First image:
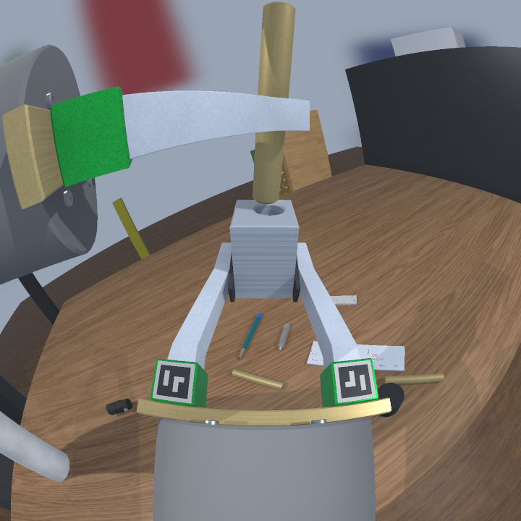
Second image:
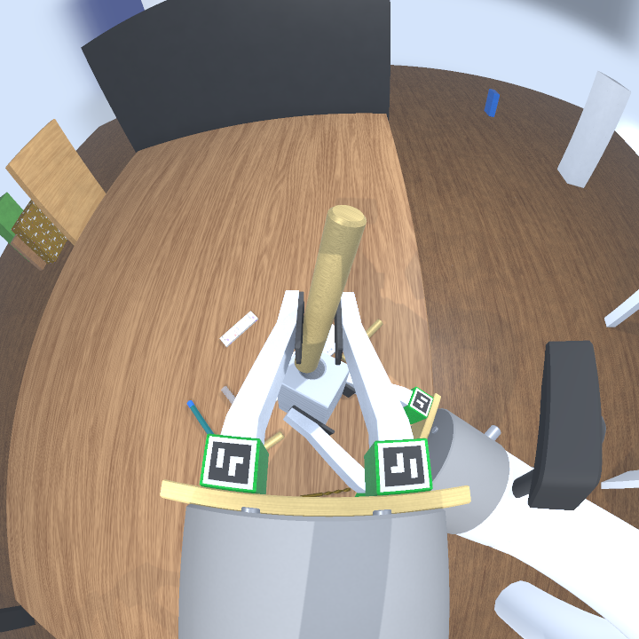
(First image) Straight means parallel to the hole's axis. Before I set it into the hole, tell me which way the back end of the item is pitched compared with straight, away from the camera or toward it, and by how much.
Toward the camera by 5°
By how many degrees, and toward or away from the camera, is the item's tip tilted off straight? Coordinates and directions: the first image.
5 degrees, away from the camera.
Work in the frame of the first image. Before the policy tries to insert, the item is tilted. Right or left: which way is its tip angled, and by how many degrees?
Left, 3 degrees
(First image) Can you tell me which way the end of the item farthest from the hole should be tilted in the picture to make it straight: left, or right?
Left
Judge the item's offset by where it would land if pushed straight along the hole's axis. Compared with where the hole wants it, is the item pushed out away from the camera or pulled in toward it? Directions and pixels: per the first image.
Pushed out
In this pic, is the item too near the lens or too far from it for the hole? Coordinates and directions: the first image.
Too far
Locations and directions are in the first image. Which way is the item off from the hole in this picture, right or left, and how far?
Left, 1.8 mm
